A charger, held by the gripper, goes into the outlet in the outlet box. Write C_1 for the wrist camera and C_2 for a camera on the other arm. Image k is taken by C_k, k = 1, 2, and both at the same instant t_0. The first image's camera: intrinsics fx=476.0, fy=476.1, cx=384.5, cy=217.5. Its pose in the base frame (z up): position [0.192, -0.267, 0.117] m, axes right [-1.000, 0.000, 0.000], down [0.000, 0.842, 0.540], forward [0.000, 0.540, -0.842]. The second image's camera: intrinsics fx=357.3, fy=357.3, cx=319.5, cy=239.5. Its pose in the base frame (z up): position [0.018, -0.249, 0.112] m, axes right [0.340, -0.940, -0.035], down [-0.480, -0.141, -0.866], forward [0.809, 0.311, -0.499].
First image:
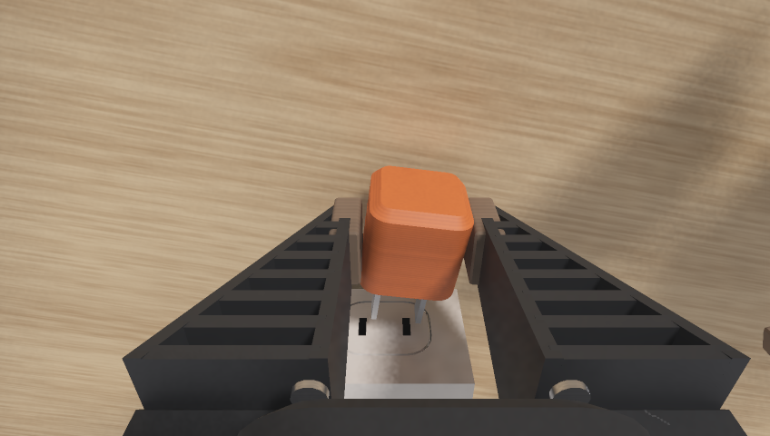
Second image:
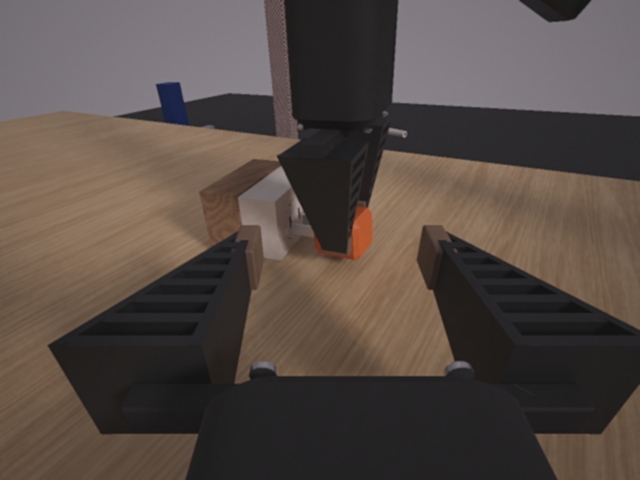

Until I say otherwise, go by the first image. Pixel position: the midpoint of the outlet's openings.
[384, 326]
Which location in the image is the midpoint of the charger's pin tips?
[395, 313]
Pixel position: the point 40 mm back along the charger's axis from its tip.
[419, 199]
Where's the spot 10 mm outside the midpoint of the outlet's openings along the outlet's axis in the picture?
[384, 300]
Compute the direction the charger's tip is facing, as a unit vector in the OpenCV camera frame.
[-0.13, 0.80, 0.58]
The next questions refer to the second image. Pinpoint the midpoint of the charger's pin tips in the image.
[297, 223]
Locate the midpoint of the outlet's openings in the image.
[294, 217]
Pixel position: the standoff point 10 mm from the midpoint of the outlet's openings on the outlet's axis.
[310, 219]
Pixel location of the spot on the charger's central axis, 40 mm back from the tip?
[360, 233]
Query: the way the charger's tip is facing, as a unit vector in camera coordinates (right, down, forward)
[-0.88, -0.16, 0.44]
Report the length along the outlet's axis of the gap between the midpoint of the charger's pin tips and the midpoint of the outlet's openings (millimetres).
3 mm
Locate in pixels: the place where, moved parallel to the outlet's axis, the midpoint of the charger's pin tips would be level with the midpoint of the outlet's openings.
[293, 222]
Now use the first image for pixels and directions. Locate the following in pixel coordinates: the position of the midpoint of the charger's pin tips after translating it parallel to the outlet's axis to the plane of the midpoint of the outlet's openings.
[395, 321]
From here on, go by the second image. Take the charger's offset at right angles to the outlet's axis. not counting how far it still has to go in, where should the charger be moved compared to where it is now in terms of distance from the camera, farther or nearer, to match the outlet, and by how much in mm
farther, 2 mm
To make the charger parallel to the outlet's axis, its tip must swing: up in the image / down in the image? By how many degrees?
Down, 1°
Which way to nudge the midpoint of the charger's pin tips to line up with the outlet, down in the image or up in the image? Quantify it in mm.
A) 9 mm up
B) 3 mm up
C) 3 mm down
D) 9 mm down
B
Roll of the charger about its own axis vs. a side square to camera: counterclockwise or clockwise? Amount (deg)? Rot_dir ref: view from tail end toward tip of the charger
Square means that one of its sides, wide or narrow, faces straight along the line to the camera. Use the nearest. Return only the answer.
Counterclockwise, 30°
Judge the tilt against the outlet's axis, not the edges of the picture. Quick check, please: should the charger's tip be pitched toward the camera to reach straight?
Yes
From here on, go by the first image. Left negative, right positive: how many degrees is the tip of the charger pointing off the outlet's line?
-8°
